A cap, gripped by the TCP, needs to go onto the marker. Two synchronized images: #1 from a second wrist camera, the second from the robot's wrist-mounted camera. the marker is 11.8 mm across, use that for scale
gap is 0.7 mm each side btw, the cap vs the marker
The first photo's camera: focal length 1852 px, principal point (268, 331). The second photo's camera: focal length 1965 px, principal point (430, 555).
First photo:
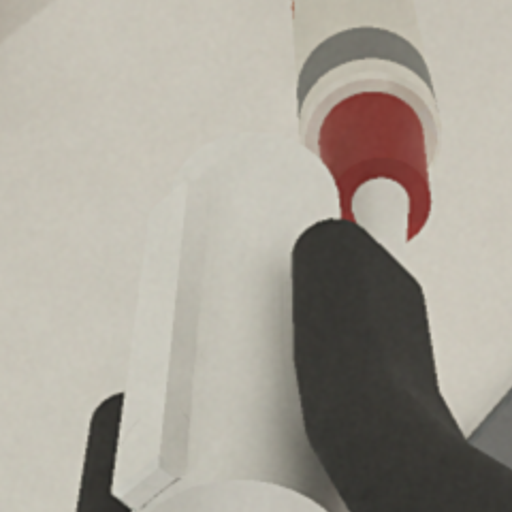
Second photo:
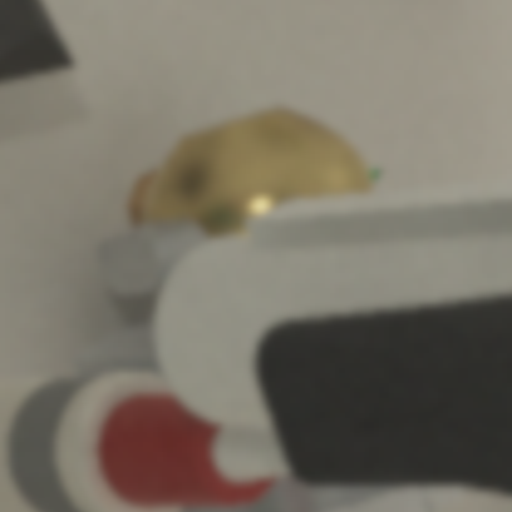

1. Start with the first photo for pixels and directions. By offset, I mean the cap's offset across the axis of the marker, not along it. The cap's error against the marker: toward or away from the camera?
Toward

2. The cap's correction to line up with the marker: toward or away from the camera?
Away

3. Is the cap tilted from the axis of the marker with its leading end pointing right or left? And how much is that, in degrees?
right, 1°

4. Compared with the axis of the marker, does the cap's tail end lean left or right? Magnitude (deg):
left, 1°

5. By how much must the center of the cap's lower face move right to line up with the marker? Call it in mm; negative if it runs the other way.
12

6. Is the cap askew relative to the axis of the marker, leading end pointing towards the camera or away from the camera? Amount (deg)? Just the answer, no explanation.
towards, 3°

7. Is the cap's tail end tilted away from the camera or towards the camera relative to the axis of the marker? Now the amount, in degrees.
away, 3°
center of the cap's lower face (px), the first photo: (254, 206)
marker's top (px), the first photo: (387, 252)
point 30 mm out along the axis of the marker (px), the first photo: (410, 415)
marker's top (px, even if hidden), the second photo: (308, 449)
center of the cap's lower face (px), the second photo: (233, 331)
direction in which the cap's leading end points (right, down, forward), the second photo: [-0.63, -0.08, 0.77]
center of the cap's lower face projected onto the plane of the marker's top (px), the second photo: (217, 332)
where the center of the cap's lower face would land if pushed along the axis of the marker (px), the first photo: (254, 196)
